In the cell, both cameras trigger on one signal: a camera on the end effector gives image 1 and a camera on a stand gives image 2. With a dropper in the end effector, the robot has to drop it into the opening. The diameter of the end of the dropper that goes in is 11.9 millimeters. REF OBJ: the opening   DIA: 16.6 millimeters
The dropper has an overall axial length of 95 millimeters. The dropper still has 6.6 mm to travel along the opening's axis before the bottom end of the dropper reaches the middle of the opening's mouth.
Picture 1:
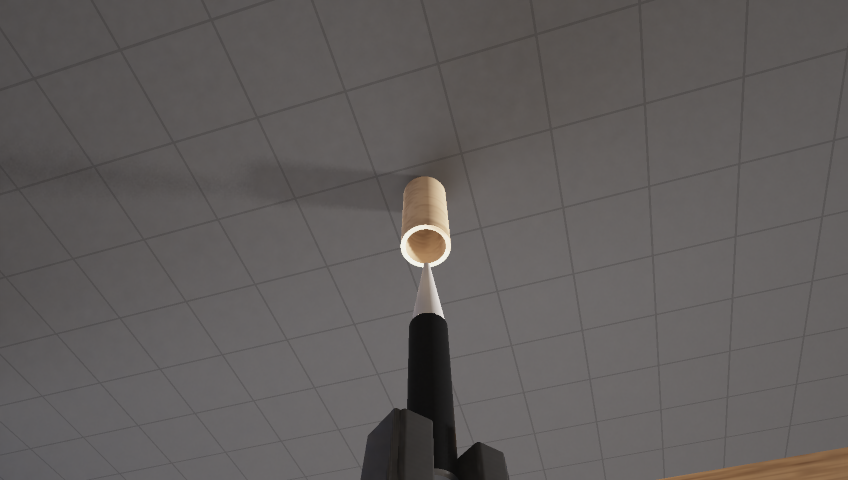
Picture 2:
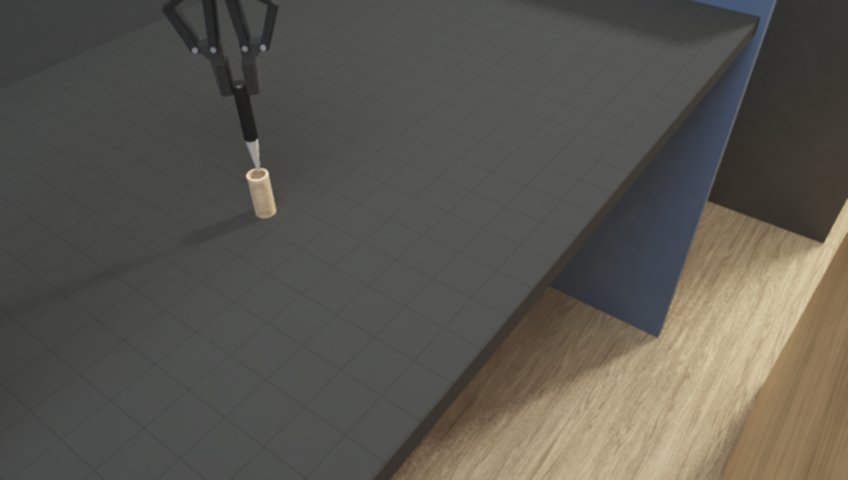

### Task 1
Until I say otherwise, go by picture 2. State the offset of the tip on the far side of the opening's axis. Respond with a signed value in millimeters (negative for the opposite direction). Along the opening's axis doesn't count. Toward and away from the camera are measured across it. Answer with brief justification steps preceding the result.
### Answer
Picture 2: tip at (258,171), opening at (257,174)
Picture 1: tip at (426,264), opening at (425,246)
Let g be the gap along the axis, d the offset away from picture 2's camera, and s the offset to the right in picture 2
s ≈ 1.8 mm
In picture 2 it looks 3.0 mm out along the axis: 0.81 g + 0.58 d = 3.0
In picture 1 it looks 7.4 mm out along the axis: 0.53 g - 0.79 d + 0.31 s = 7.4
Solving: g = 6.7 mm, d = -4.2 mm
Answer: -4.2

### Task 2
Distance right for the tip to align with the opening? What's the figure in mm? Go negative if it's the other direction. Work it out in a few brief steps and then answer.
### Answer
Tip at (258,171), opening at (257,174)
Gap along the axis ≈ 6.6 mm
Pushed straight in, it lands at (259,176)
Its miss has a component of 1.9 px right
Scale that way ≈ 1.05 px/mm
Offset = 1.9 / 1.05 = 1.8 mm
Answer: -1.8
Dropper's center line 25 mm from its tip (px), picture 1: (427,303)
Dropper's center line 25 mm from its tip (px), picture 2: (253,149)
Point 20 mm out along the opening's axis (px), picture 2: (253,157)
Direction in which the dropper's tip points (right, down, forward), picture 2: [0.02, 0.74, 0.68]
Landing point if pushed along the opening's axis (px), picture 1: (426,255)
